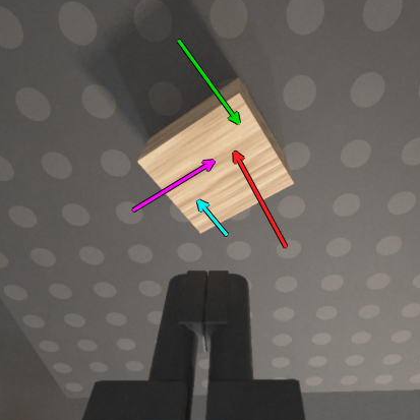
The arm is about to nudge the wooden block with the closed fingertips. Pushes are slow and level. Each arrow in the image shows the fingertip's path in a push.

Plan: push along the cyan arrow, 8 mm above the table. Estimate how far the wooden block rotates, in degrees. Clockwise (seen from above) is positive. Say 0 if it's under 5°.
18
